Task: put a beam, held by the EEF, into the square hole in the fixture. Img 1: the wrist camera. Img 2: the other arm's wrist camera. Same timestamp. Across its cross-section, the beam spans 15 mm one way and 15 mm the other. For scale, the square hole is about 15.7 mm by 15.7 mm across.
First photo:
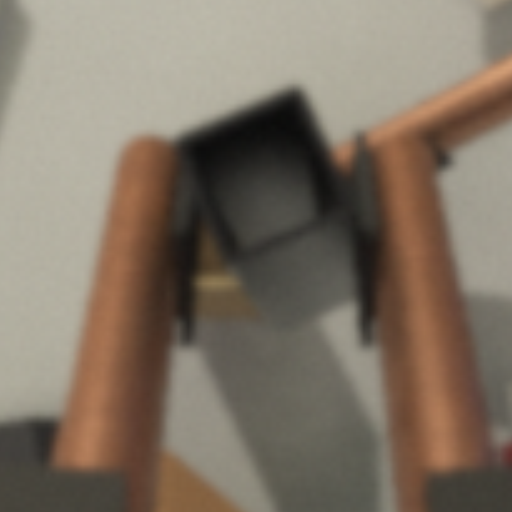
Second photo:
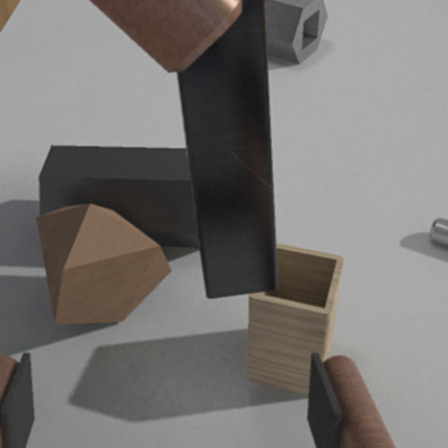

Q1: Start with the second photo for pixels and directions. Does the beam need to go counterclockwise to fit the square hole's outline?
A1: No

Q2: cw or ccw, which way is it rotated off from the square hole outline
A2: ccw

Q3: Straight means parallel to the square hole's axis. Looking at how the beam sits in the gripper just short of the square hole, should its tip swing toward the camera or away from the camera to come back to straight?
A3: Its tip should swing 4° away from the camera.

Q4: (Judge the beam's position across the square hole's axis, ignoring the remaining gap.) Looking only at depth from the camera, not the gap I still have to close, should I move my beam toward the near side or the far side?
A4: Toward the far side.

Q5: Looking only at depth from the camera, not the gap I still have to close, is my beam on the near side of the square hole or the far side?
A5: It's on the near side.

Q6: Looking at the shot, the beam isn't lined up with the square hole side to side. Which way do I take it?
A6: Right

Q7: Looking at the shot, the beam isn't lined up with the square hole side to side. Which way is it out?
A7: Left

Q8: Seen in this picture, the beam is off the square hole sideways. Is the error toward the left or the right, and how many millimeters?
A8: Toward the left, 13.0 mm

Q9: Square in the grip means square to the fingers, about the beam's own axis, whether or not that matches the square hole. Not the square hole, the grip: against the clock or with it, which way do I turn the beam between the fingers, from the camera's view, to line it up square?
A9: with

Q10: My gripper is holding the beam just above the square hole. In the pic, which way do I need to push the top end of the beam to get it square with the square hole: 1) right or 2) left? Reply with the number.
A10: 1
